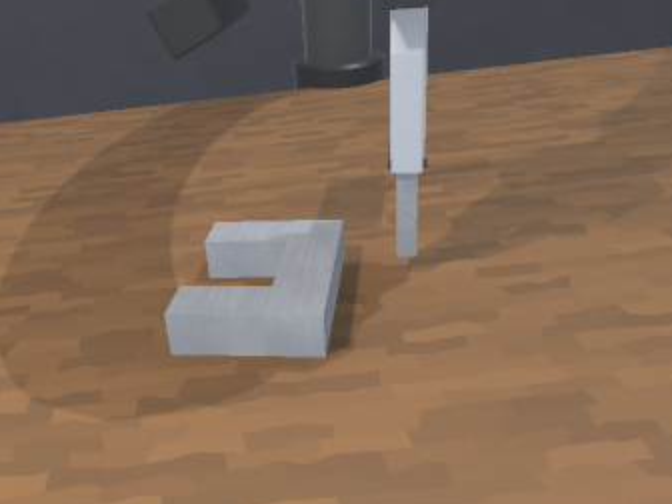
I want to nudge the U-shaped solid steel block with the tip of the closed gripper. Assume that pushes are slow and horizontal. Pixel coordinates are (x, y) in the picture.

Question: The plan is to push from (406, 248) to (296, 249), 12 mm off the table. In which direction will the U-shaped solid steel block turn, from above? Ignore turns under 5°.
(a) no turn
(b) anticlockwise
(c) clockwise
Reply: b
